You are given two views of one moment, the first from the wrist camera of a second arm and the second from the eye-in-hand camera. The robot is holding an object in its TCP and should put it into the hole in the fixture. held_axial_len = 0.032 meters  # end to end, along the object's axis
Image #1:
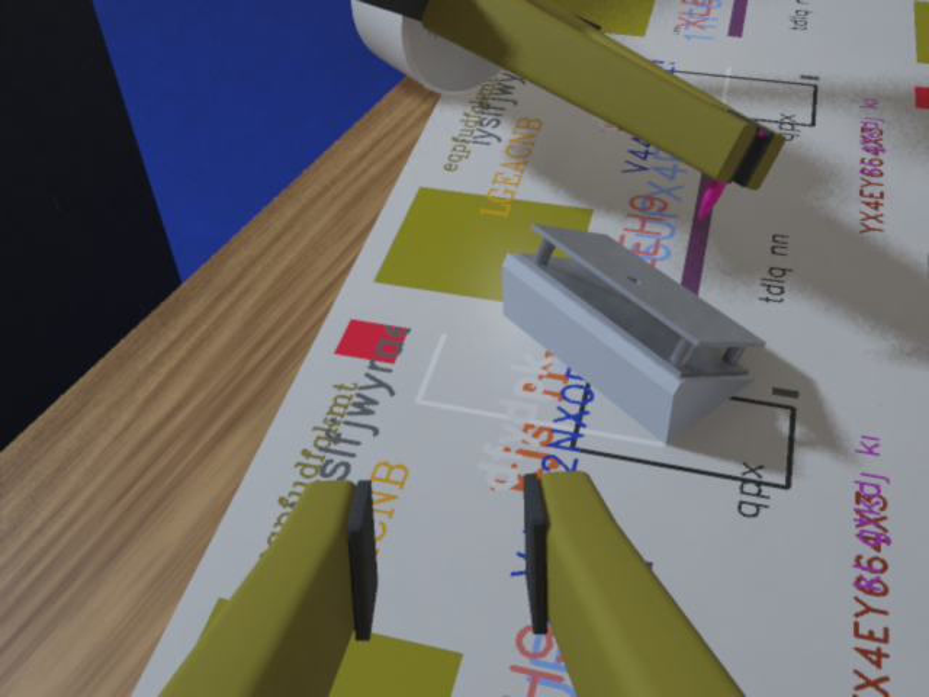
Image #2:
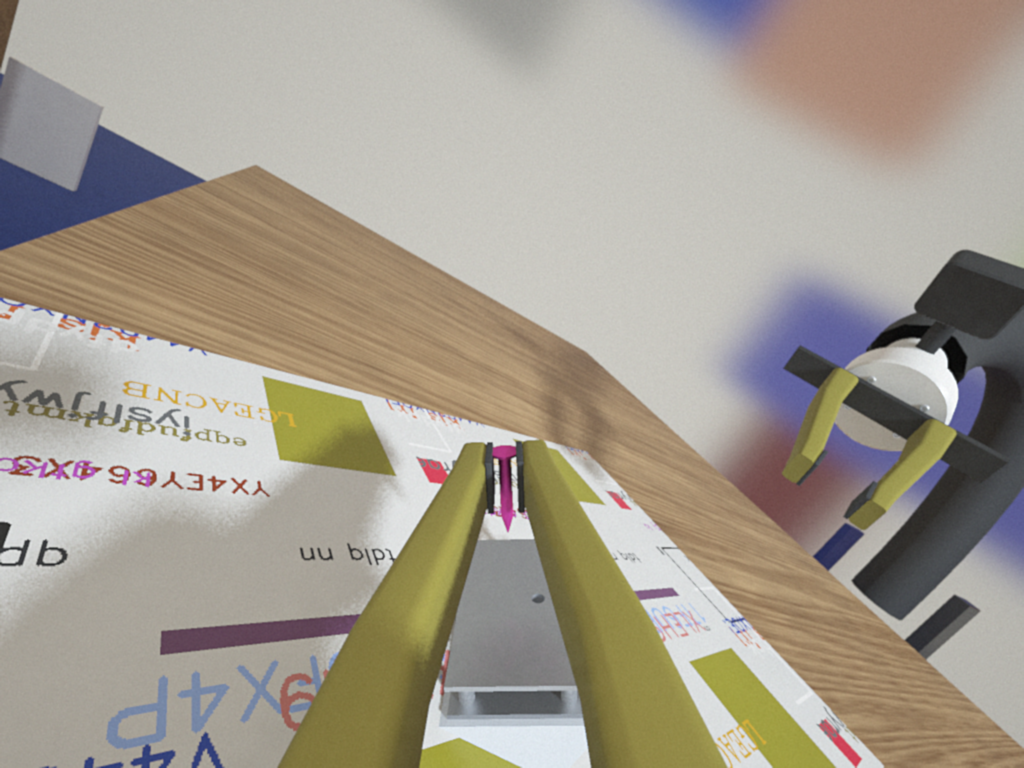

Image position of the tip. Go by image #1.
(699, 219)
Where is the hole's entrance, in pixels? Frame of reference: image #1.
(634, 280)
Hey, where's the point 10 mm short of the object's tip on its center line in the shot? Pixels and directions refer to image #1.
(714, 191)
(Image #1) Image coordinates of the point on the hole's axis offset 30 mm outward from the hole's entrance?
(678, 196)
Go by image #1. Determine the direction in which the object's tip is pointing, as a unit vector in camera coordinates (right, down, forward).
[-0.40, 0.84, 0.36]
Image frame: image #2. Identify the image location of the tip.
(508, 532)
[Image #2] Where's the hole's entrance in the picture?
(538, 598)
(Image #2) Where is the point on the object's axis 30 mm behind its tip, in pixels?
(504, 456)
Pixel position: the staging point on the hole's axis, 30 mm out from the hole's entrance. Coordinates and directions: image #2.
(536, 527)
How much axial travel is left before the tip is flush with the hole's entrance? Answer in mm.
25.3 mm
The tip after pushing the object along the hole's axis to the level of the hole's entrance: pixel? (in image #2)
(510, 590)
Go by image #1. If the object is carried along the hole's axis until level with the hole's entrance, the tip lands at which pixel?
(661, 288)
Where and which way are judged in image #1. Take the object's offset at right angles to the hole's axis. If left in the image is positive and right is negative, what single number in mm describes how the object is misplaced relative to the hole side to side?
-9.0 mm
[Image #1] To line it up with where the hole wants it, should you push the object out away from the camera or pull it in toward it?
Pull in
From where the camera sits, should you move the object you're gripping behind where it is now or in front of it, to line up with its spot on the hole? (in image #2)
In front
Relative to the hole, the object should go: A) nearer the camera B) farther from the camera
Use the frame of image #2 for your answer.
A
